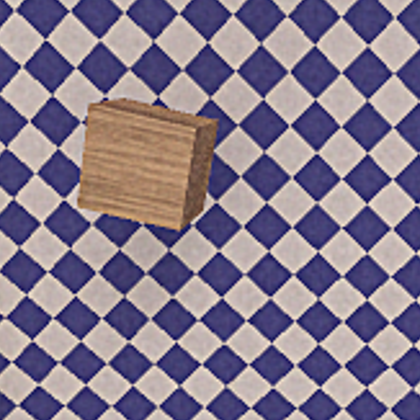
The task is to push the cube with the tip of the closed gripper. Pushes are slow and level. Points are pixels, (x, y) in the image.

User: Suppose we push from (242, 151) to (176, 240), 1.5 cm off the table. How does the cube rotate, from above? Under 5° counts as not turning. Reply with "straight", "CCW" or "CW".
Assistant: CW
